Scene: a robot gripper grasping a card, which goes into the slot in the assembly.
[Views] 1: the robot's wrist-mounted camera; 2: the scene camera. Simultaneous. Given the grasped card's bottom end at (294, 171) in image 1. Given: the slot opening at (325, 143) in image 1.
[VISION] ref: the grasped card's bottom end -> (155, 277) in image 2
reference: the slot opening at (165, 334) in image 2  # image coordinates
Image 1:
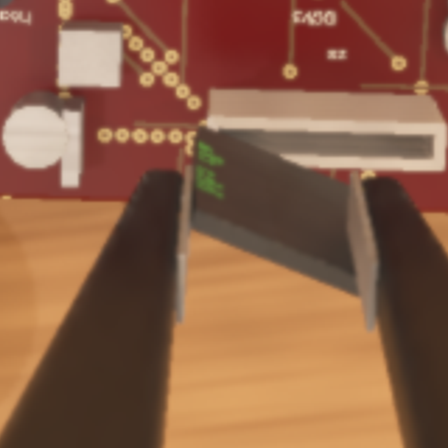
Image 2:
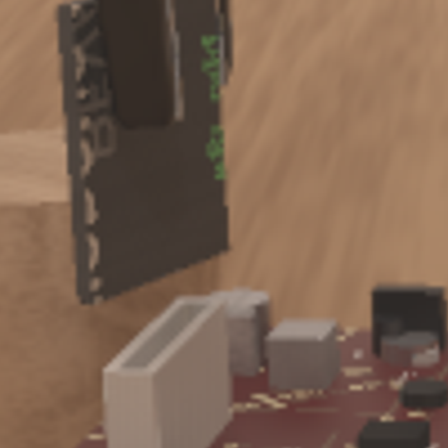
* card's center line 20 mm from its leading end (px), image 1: (302, 226)
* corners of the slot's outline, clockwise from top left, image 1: (218, 127), (434, 135), (433, 159), (218, 152)
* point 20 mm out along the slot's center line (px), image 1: (337, 194)
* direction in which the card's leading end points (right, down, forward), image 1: [0.05, -0.25, 0.97]
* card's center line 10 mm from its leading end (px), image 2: (150, 187)
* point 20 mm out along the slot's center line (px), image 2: (153, 153)
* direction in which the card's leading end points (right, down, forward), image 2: [0.08, 0.96, 0.25]
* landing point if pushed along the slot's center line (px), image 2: (159, 324)
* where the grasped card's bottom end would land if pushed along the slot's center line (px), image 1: (292, 158)
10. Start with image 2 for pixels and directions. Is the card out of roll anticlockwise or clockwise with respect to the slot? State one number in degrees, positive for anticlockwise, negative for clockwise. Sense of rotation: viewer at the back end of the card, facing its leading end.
-21
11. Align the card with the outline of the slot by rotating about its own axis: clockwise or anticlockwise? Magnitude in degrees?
21 degrees anticlockwise
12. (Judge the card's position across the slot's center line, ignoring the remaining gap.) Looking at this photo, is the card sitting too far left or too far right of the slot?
It's sitting too far left.
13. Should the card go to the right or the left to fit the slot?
It should go to the right.
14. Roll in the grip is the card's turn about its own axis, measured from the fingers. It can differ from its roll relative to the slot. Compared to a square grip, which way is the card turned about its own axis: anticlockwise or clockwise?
clockwise
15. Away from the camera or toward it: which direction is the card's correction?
Toward the camera.
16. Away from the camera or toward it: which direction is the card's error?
Away from the camera.
